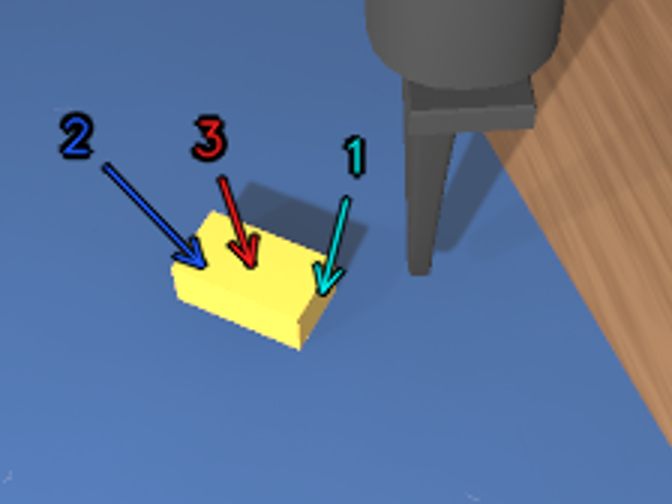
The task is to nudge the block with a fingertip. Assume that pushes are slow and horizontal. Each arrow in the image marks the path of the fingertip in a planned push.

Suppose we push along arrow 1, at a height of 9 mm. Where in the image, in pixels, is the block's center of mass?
(255, 279)

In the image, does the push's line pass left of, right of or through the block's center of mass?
Right of it

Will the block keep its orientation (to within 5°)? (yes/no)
no
